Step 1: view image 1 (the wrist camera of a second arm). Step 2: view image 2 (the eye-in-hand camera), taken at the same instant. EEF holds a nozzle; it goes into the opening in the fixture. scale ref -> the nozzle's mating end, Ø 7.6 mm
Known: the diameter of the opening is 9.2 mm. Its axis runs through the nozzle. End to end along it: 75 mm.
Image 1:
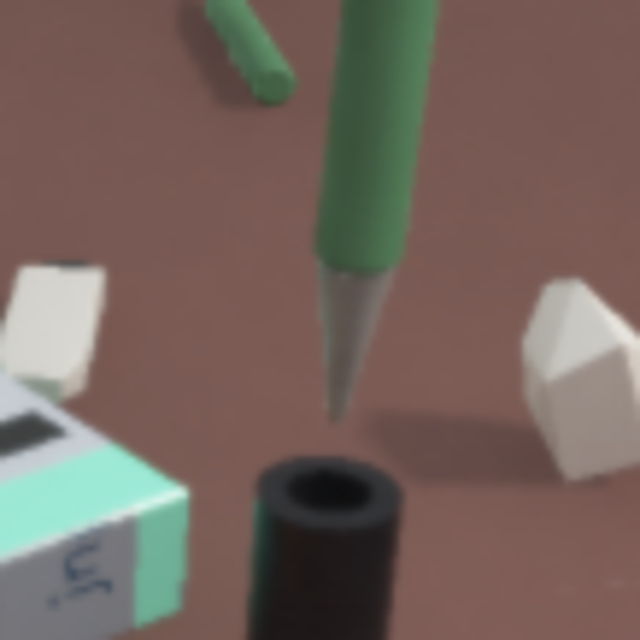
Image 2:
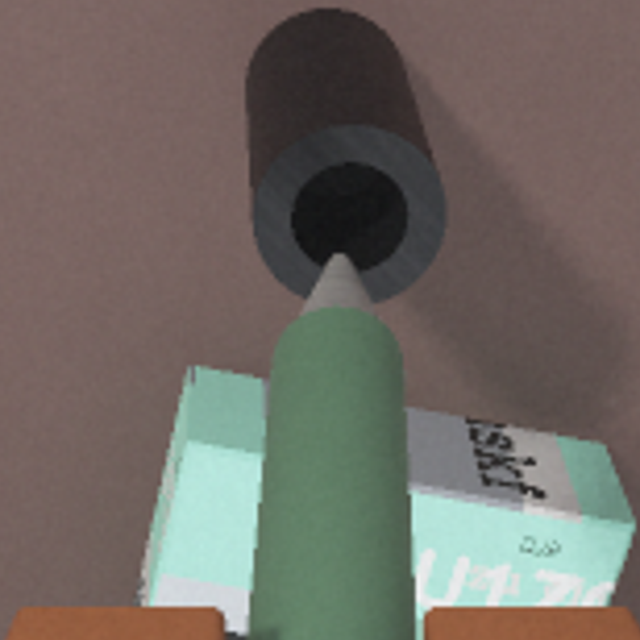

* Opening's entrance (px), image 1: (328, 491)
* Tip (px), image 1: (335, 421)
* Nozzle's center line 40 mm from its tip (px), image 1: (384, 39)
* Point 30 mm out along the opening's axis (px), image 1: (351, 225)
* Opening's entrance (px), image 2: (349, 218)
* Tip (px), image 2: (339, 262)
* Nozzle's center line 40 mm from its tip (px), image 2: (334, 526)
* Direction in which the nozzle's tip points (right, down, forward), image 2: [0.07, -0.45, 0.89]
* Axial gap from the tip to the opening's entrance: 0.75 cm
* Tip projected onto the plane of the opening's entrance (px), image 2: (334, 226)
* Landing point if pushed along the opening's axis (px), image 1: (330, 484)

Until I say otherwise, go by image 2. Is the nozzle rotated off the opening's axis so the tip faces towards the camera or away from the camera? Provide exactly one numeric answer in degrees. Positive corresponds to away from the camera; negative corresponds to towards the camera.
0.8

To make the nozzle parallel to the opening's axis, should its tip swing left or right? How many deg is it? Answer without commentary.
Left, 3.9 degrees

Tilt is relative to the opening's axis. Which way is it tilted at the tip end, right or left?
right

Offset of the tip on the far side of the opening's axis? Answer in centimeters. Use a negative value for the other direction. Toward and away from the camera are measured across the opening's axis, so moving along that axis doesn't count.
0.04

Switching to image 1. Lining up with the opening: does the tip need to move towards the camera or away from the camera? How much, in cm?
Towards, 0.14 cm
